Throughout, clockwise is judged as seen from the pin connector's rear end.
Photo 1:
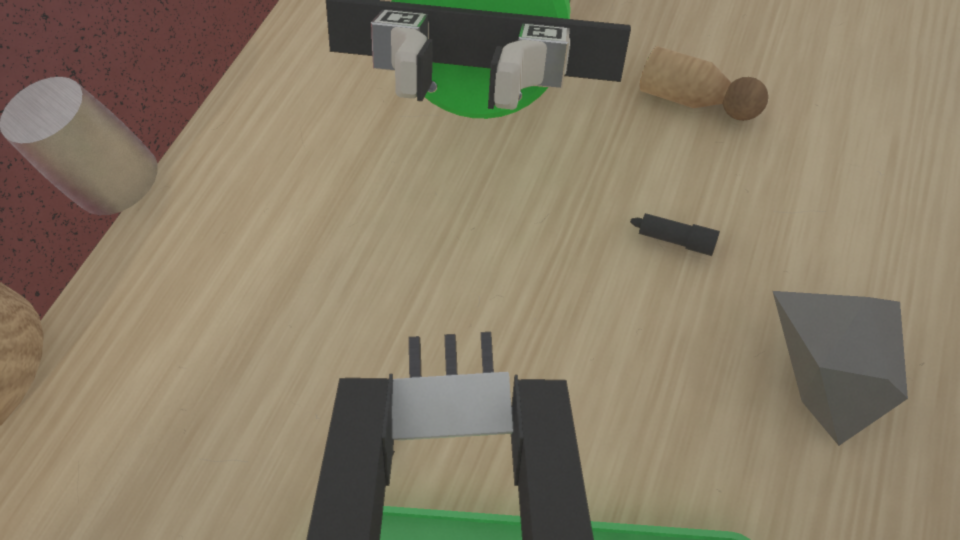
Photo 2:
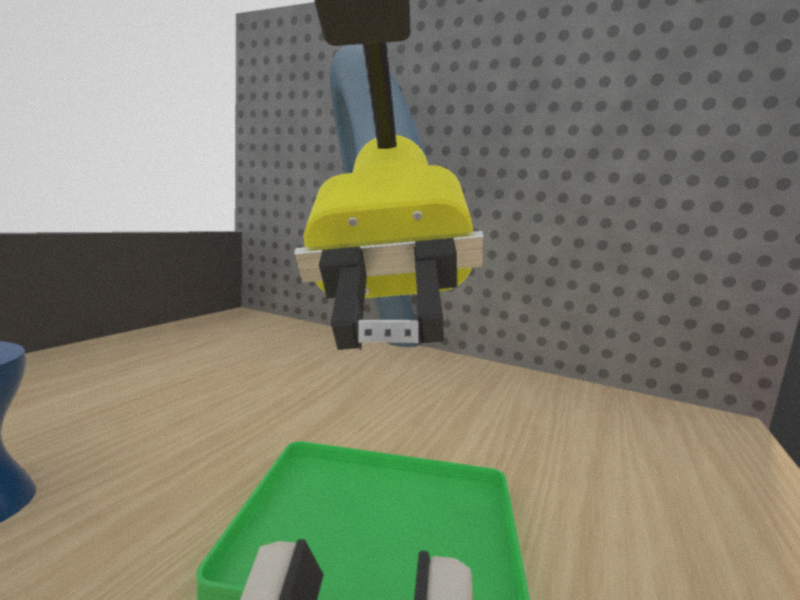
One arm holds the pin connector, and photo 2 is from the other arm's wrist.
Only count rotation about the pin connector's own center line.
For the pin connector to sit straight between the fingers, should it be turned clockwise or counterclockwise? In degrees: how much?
5 deg clockwise
